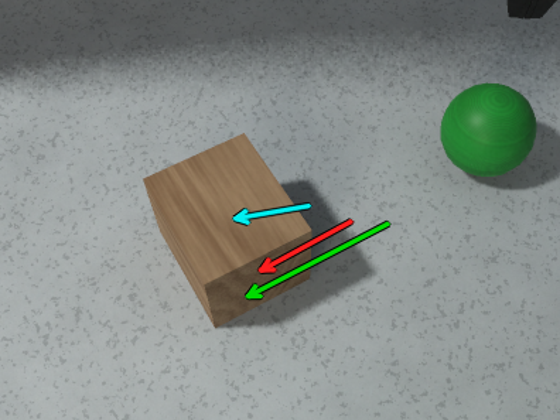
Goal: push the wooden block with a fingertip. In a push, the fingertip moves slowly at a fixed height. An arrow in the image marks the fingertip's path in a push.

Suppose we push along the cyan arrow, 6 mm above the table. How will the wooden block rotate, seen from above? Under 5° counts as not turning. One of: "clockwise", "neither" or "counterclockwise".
counterclockwise
